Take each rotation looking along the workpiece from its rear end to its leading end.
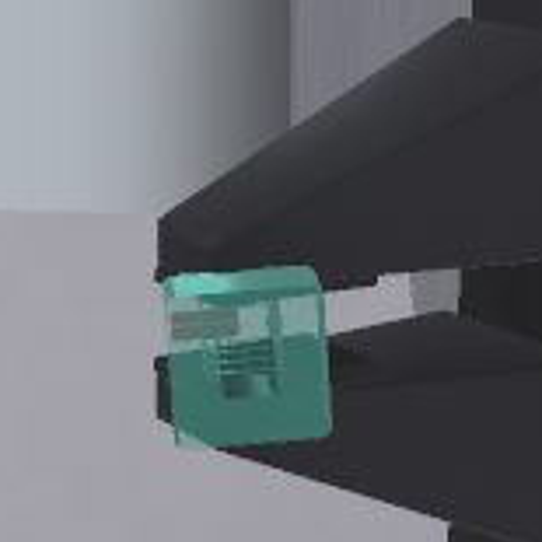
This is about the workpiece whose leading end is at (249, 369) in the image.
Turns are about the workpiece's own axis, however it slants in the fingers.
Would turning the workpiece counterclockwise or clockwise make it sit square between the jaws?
Counterclockwise
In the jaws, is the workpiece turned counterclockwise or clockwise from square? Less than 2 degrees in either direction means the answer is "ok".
Clockwise
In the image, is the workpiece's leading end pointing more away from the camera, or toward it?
Toward
